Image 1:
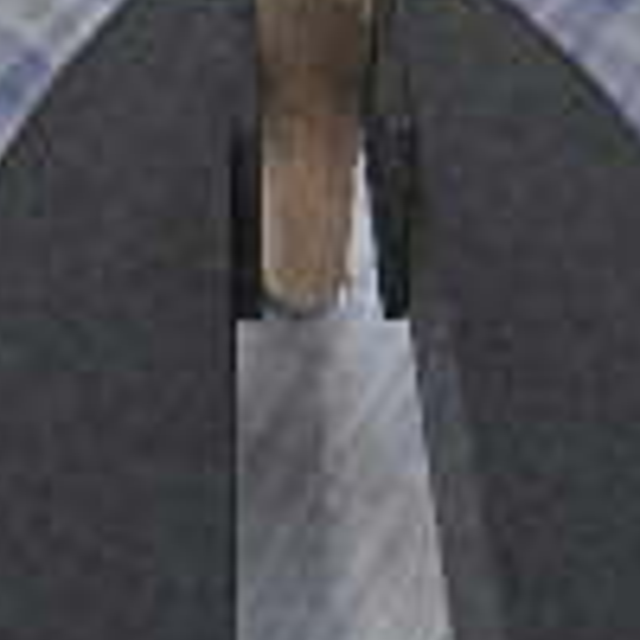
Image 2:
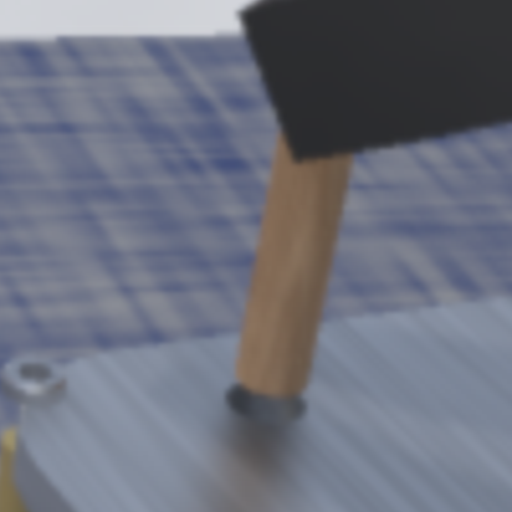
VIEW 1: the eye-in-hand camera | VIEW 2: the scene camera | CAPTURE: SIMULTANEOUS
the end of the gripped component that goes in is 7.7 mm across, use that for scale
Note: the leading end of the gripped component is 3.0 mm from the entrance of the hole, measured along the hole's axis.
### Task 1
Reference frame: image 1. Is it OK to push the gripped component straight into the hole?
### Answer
Yes. It's lined up and straight, so guide it straight in.
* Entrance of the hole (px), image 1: (304, 278)
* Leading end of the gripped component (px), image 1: (304, 266)
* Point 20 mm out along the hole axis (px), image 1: (307, 187)
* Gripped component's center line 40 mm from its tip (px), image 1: (312, 53)
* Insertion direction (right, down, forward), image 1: [0.01, 0.47, 0.88]
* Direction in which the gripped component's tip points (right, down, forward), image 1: [0.01, 0.47, 0.88]
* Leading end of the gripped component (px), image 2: (271, 377)
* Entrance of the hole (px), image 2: (266, 402)
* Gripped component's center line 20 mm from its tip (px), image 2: (304, 203)
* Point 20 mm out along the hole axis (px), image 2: (299, 230)
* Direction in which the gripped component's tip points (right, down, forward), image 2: [-0.11, 0.85, 0.51]
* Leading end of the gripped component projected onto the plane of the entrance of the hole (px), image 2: (266, 402)
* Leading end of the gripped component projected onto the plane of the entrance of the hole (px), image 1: (304, 279)
